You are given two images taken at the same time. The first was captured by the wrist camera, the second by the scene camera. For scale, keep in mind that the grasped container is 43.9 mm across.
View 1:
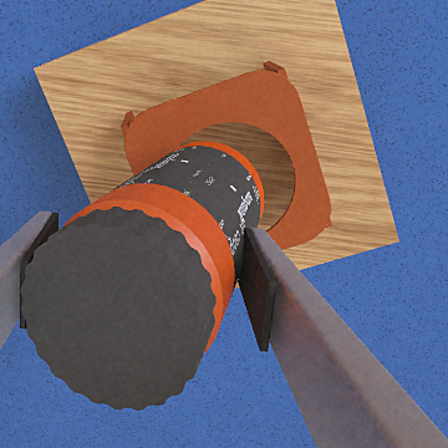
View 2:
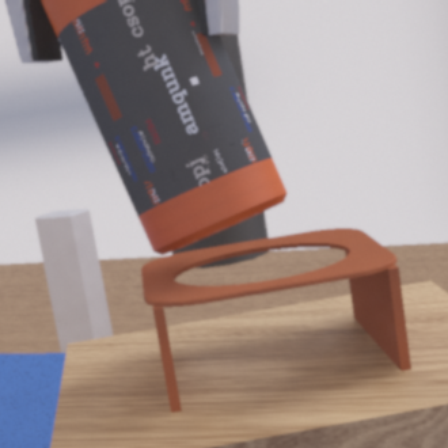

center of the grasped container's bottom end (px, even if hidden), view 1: (207, 195)
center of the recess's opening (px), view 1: (229, 185)
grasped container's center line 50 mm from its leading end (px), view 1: (171, 238)
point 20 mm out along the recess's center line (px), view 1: (236, 203)
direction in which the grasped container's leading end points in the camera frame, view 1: [0.37, -0.18, 0.91]
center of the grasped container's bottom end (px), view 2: (223, 228)
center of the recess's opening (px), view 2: (261, 263)
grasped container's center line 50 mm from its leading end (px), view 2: (155, 73)
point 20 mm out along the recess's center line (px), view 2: (251, 197)
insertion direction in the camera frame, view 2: [0.14, 0.96, 0.25]
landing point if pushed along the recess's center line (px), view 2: (229, 266)
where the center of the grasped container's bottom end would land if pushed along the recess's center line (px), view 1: (205, 184)
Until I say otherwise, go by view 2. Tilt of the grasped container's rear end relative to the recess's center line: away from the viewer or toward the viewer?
away
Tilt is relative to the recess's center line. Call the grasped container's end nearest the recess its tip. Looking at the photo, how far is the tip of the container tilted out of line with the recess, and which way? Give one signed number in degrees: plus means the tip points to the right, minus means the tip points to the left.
15°
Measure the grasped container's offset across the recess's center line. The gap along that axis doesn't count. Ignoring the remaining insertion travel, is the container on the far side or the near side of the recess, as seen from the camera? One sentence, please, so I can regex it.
It is on the far side.
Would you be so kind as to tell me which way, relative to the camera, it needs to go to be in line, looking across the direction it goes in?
Toward the camera
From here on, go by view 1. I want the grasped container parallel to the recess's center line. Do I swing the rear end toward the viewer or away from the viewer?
away
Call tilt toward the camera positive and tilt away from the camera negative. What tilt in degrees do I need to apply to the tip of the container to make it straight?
+10°
